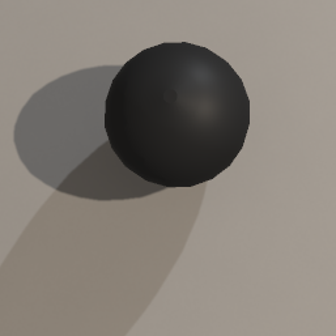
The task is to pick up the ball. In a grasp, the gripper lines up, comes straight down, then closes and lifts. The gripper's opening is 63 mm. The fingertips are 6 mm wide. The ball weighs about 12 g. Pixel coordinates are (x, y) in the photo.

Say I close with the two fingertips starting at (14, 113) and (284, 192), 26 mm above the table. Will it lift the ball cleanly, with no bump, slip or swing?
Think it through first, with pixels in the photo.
Way in: clear.
The fingers overlap it by 5 mm from their tips.
They meet a corner or a slope.
That's too steep for friction to hold.
Answer: No.
